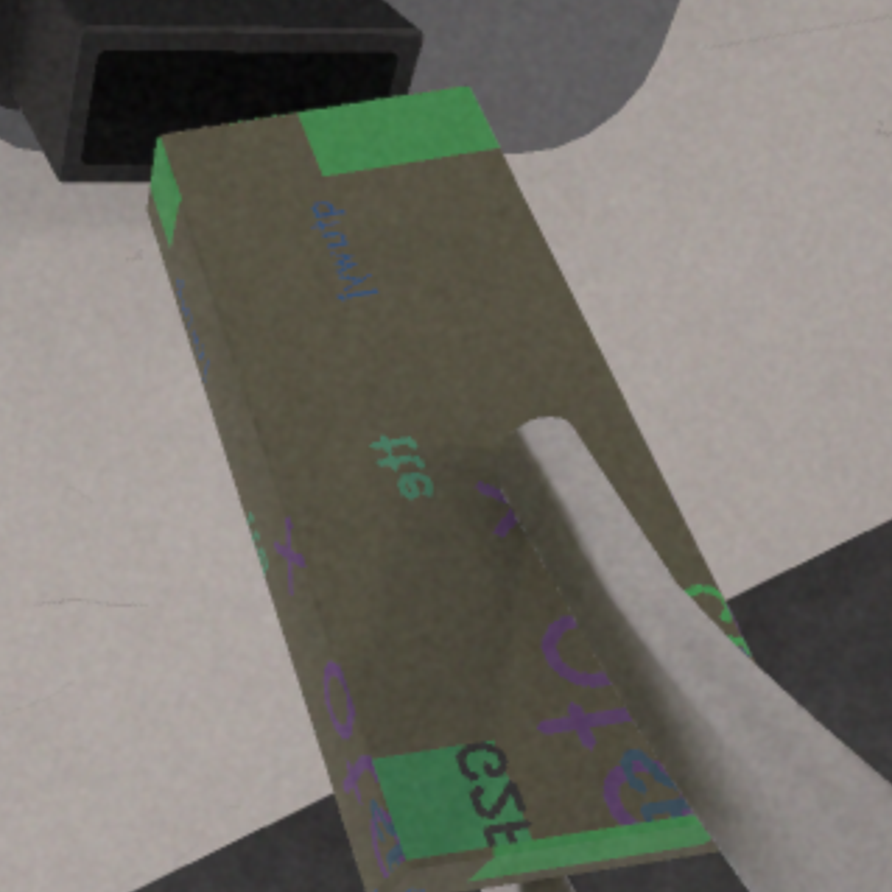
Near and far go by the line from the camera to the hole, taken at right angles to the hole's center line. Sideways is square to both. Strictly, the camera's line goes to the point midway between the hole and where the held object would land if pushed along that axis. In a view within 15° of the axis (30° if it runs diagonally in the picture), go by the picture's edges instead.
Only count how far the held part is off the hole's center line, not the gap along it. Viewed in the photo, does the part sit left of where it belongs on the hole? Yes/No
No
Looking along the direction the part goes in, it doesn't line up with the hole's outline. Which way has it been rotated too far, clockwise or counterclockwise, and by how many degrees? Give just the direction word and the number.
counterclockwise 10
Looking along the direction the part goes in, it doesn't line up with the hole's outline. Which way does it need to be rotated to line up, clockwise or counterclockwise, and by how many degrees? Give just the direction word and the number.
clockwise 10
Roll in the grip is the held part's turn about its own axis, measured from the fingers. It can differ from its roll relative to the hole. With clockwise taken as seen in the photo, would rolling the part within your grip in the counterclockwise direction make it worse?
Yes
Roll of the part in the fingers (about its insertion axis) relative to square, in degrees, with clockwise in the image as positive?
-8°
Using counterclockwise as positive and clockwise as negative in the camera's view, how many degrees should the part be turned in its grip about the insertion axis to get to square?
-8°
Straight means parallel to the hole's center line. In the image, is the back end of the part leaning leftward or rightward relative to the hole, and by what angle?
Leftward, 14°
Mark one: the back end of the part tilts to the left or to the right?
left
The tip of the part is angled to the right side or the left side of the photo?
It is angled to the right side.
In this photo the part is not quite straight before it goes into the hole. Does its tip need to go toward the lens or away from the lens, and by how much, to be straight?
Away from the lens, 18°
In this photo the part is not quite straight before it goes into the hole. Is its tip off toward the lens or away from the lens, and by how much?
Toward the lens, 18°
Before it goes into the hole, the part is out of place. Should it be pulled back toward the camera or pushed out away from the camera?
Pulled back
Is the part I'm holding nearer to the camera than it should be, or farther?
It's farther than it should be.
